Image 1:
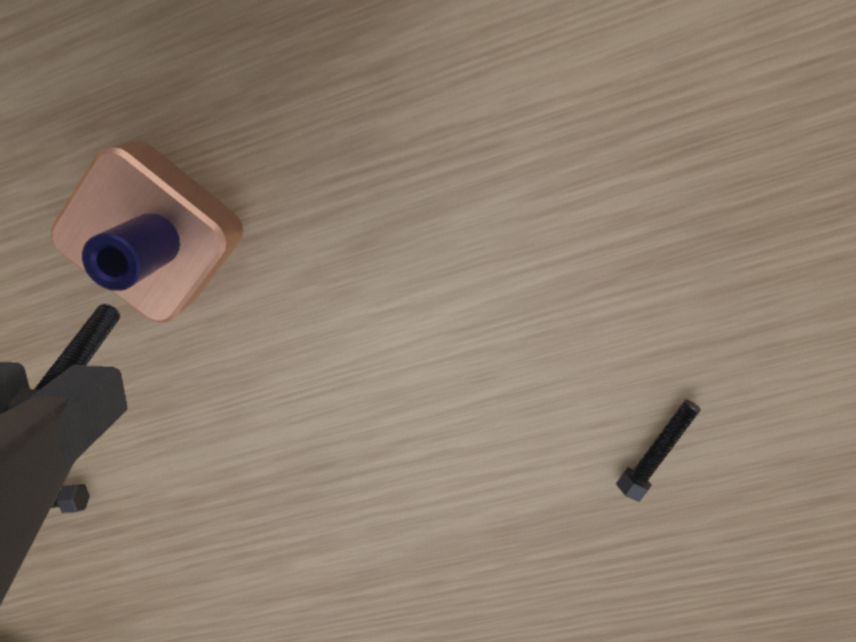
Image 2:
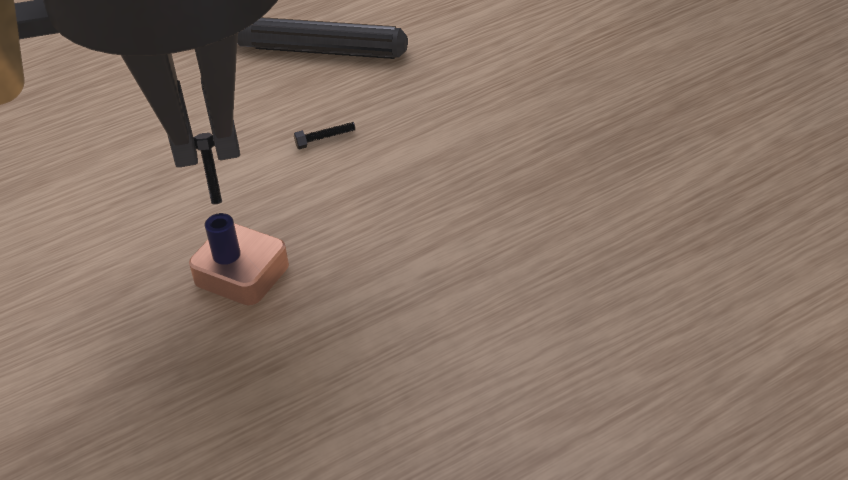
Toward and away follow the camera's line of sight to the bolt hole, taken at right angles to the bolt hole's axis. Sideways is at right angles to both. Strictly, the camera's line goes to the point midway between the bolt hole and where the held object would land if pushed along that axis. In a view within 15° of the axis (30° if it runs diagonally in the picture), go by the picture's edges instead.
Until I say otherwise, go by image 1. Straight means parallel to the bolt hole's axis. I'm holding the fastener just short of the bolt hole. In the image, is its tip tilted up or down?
Up
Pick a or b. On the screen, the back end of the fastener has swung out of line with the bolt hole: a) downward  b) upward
a
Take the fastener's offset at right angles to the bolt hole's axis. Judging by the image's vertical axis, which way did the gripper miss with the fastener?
Down
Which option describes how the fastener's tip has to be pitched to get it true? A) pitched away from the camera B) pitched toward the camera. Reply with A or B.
A
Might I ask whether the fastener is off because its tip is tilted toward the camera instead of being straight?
Yes
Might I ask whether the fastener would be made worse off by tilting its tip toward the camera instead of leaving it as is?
Yes
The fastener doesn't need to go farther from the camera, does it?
No, it doesn't.
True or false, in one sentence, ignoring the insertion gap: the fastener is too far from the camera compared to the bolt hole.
True, it is too far from the camera.
